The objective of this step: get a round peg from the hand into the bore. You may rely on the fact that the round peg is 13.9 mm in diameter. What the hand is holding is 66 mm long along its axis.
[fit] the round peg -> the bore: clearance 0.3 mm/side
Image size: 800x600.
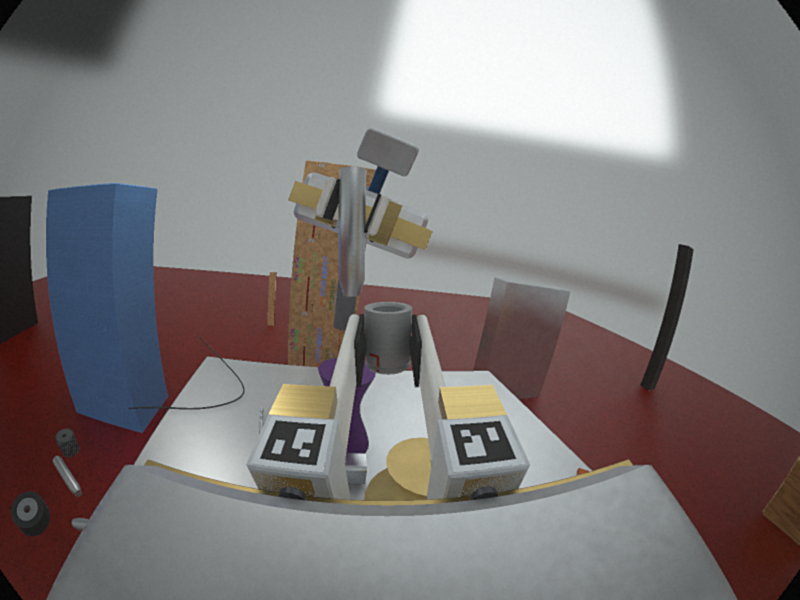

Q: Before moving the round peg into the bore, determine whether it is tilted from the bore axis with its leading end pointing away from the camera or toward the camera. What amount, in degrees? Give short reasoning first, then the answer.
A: If it were straight, the round peg would be seen about 78° from end-on
It's seen about 79° from end-on
Its back end leans 79 - 78 = 1° away from the camera, so its leading end points toward the camera
Answer: Toward, 1°

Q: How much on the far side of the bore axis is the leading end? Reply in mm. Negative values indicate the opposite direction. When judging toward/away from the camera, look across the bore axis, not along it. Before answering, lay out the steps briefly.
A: Leading end at (352, 295), bore at (388, 307)
Gap along the axis ≈ 1.4 mm
Pushed straight in, it lands at (352, 297)
Its miss has a component of 9.9 px away from the camera
Scale that way ≈ 0.47 px/mm
Offset = 9.9 / 0.47 = 21.1 mm
Answer: 21.1
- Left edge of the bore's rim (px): (372, 307)
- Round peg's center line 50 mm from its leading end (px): (352, 199)
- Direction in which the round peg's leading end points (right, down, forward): [-0.02, 0.98, 0.20]
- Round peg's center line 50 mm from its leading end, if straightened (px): (351, 199)
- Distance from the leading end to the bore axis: 27.7 mm
